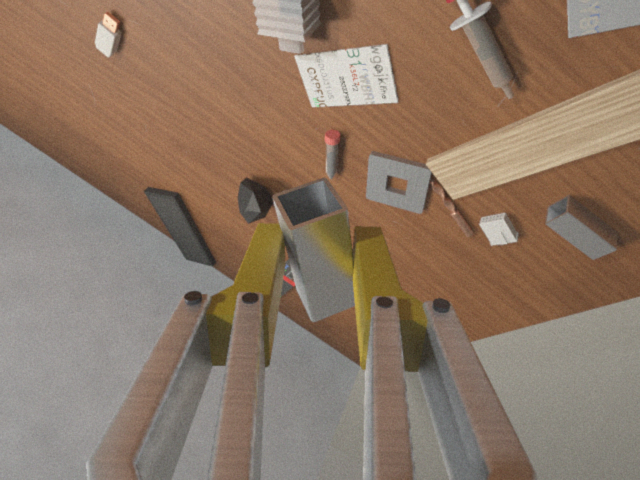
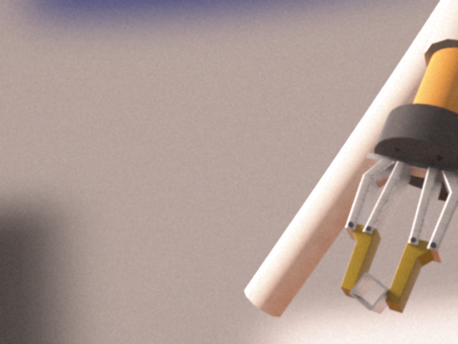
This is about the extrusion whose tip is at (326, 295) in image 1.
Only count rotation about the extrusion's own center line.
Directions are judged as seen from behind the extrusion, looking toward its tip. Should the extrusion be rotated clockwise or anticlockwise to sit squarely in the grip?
clockwise
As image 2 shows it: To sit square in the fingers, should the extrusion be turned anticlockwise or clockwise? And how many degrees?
22.5° anticlockwise
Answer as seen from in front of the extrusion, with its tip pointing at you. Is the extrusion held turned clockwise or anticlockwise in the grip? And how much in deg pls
22.5° clockwise
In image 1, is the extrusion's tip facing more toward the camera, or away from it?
away
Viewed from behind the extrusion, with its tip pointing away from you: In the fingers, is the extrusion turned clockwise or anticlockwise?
anticlockwise
